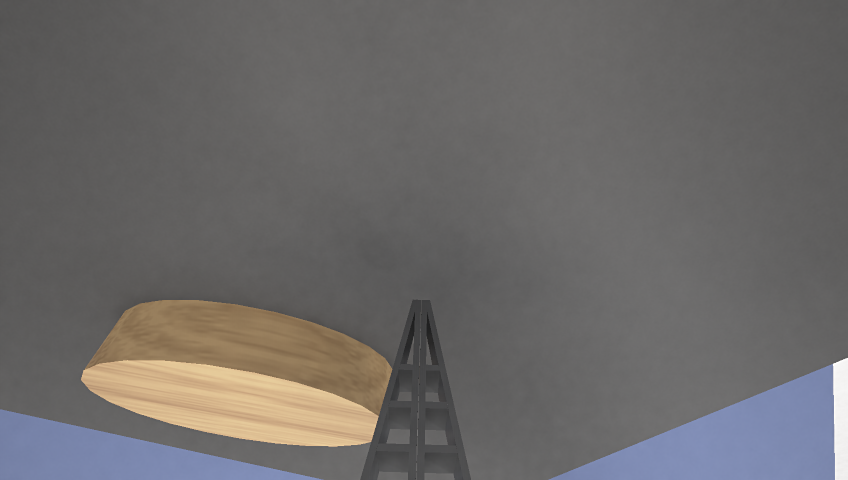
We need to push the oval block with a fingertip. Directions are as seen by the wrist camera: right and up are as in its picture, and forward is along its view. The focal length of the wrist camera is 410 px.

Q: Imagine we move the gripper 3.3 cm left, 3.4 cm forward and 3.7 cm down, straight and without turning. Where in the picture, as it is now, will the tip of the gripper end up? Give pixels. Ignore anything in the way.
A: (345, 383)

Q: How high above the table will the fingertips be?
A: 1.2 cm

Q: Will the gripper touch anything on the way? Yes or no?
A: Yes
